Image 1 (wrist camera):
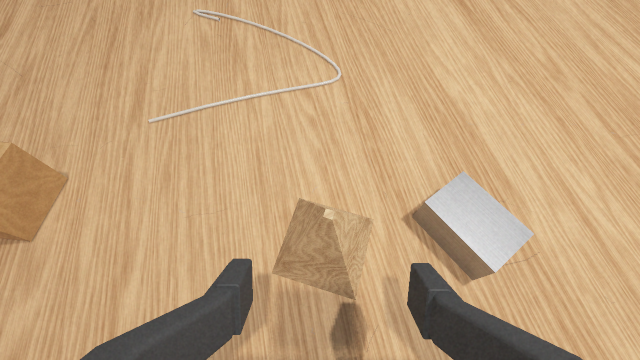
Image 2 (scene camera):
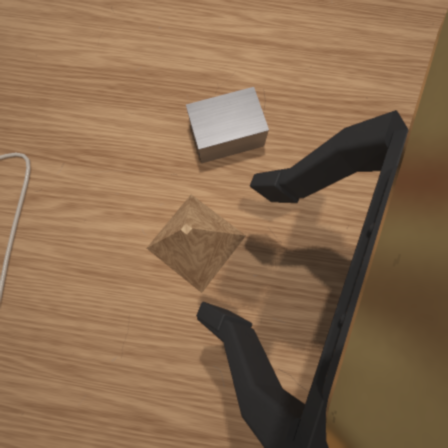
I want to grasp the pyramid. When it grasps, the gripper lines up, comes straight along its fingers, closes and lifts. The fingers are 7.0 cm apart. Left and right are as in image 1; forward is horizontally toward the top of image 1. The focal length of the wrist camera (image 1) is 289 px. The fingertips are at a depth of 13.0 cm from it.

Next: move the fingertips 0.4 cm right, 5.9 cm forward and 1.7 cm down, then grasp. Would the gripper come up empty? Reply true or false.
true

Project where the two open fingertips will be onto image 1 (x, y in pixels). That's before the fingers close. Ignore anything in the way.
[276, 182] and [393, 185]

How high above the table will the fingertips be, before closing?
4.2 cm

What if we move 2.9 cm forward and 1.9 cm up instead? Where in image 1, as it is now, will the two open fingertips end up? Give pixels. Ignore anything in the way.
[251, 204] and [411, 209]

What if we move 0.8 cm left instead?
[234, 280] and [390, 284]

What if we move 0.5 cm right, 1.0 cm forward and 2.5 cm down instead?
[273, 269] and [402, 272]
